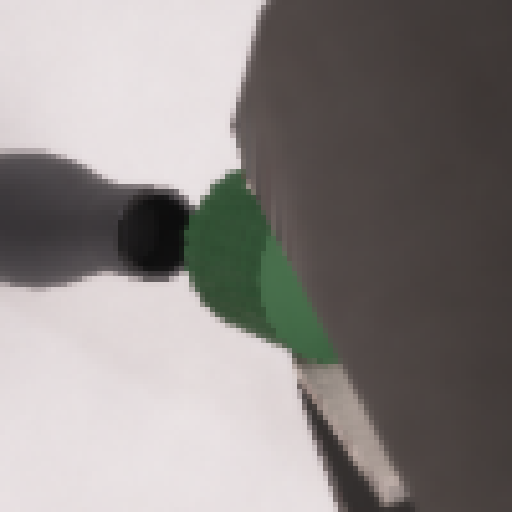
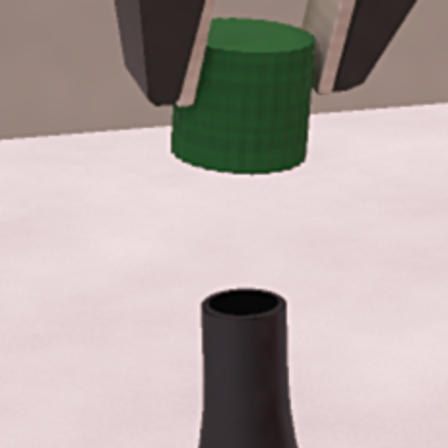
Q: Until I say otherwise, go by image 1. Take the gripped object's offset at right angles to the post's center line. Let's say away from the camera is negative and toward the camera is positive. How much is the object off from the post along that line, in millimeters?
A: -1.7 mm
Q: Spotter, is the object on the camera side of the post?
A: No
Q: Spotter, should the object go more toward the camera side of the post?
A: Yes
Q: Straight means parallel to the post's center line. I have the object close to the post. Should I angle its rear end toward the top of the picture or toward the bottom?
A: Top
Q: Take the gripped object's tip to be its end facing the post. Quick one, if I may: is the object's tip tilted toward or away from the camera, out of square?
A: Away
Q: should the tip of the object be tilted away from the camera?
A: no
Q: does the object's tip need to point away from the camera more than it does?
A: no
